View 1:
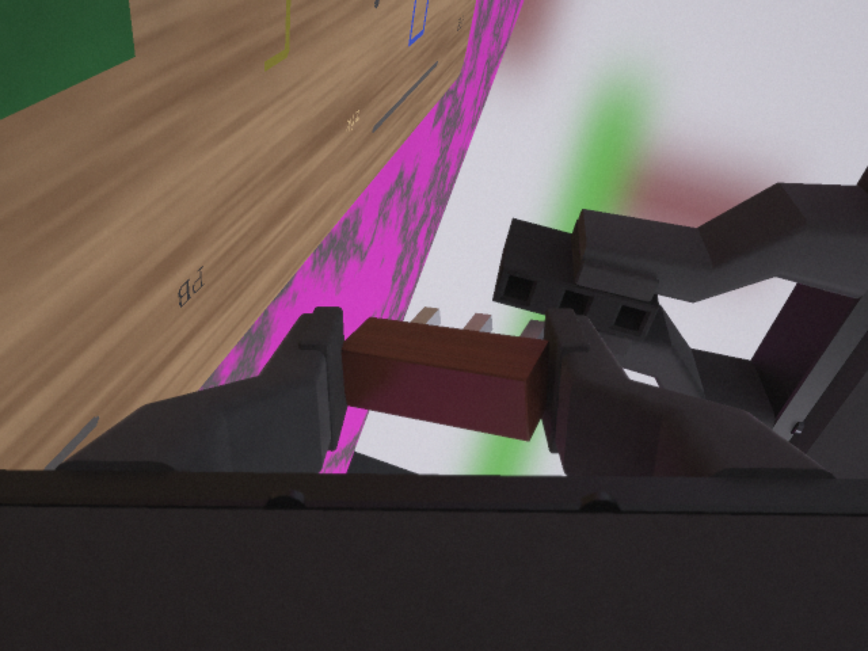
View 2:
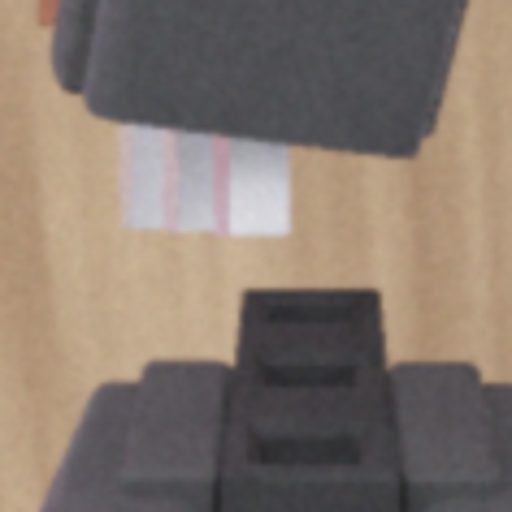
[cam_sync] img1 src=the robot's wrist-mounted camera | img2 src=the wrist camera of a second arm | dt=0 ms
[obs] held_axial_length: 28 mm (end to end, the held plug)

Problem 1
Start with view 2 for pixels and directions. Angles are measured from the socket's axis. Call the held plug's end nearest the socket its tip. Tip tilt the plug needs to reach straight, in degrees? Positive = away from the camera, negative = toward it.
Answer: +14°
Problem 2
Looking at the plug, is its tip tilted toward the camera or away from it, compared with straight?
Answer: toward
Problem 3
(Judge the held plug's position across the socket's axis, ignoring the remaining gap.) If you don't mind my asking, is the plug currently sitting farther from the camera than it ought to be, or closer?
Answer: farther
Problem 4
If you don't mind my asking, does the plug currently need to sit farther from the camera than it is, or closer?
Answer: closer
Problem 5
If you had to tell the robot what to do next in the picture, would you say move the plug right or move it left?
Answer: I'd say move it right.
